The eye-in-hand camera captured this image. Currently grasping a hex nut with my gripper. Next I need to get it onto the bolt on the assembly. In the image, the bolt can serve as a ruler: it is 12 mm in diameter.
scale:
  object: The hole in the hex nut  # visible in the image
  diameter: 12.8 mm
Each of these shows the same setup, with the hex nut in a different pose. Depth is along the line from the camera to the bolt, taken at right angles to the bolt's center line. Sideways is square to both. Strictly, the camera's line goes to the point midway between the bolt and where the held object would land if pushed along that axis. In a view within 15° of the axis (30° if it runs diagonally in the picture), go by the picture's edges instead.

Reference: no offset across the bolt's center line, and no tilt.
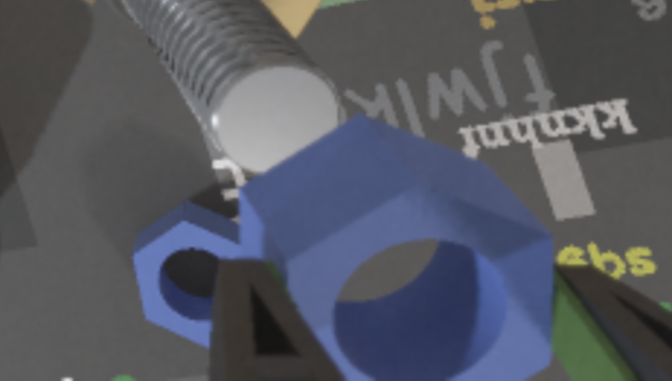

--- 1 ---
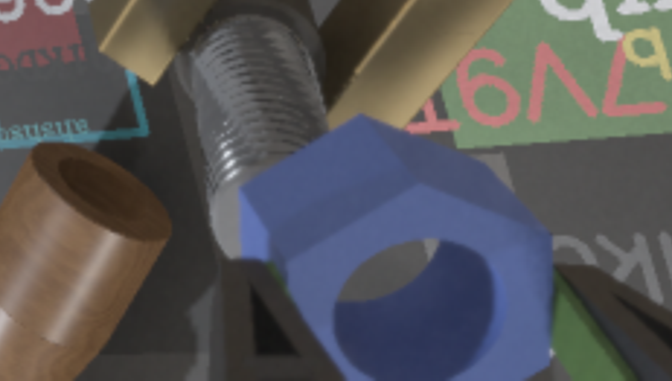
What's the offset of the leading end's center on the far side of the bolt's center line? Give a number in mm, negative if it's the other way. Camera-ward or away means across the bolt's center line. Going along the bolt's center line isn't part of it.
-3.5
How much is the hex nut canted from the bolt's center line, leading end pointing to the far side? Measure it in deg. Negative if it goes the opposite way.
-5.7
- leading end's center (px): (360, 233)
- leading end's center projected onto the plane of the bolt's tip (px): (345, 181)

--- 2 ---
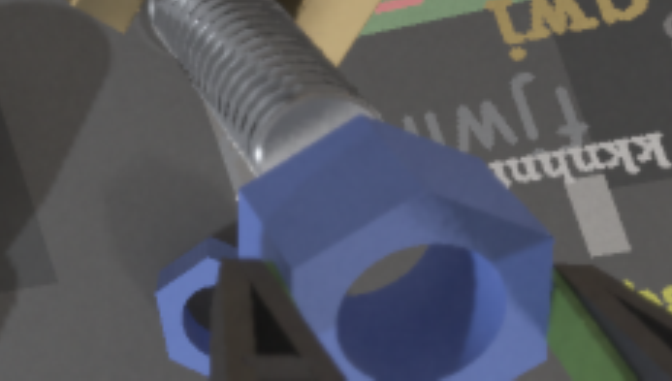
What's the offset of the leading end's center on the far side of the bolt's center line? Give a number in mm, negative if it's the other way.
-1.6
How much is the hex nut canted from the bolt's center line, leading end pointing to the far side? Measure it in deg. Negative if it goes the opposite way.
-4.8
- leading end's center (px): (356, 229)
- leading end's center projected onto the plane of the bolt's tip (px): (297, 151)

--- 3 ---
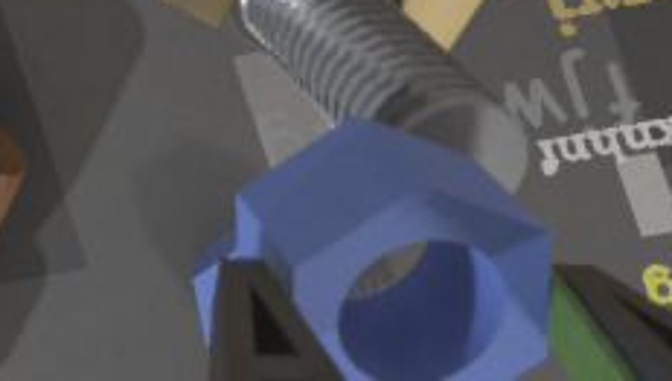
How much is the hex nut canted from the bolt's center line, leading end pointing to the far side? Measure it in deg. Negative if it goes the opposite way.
-2.0
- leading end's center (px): (353, 232)
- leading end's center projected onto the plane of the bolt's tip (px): (342, 218)

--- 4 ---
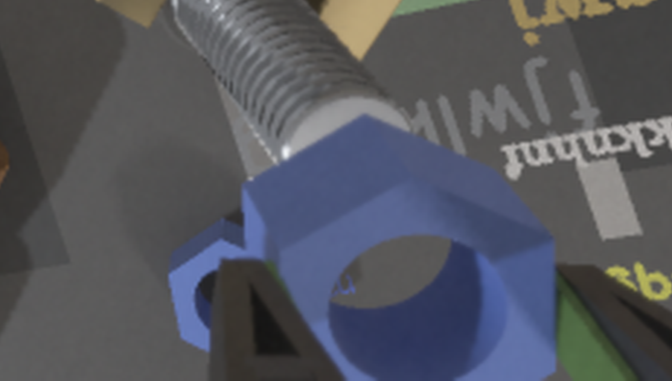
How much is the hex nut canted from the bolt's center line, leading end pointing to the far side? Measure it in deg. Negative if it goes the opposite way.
5.1
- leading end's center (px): (368, 237)
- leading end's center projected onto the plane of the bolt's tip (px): (305, 152)
